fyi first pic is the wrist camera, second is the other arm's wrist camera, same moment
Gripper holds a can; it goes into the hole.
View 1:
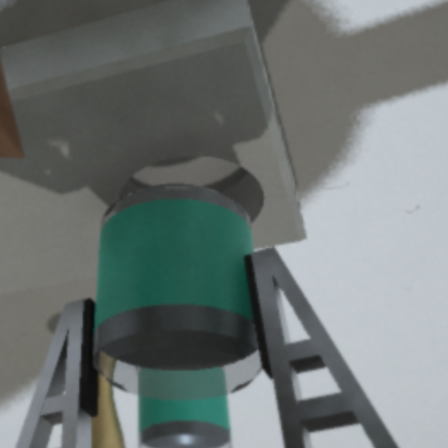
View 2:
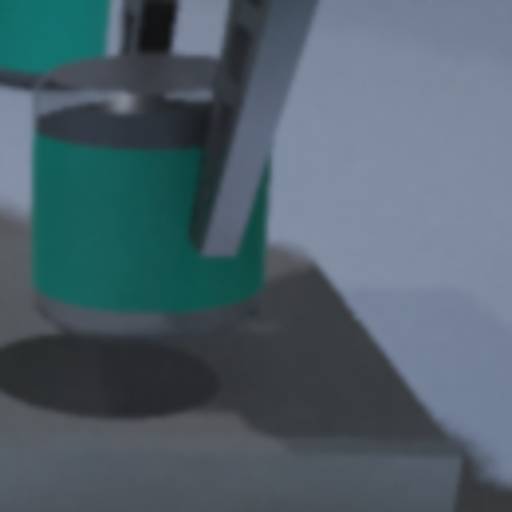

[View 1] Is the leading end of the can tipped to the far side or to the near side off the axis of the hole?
Near side
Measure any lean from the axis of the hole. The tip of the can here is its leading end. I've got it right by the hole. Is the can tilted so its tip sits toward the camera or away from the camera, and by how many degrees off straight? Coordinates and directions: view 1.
Tip toward the camera, 4°
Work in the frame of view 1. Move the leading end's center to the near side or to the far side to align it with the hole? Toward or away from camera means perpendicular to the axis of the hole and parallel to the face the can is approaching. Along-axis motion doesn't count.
Far side
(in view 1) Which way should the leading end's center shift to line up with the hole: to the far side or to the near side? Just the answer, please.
Far side
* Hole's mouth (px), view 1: (190, 204)
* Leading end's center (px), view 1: (174, 220)
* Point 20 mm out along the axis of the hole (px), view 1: (196, 281)
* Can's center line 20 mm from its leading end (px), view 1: (176, 309)
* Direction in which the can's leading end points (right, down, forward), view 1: [0.04, -0.78, 0.63]
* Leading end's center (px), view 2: (146, 313)
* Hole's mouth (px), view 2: (100, 373)
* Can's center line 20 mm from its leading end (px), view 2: (150, 170)
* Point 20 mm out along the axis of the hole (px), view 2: (113, 234)
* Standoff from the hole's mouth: 8.1 mm
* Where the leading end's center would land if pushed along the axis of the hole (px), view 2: (140, 368)
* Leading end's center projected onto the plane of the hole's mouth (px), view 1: (173, 190)
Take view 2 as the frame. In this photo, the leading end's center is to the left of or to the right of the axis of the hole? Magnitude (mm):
Right, 5.4 mm
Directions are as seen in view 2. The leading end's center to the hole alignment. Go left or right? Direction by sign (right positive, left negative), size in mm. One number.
-5.4
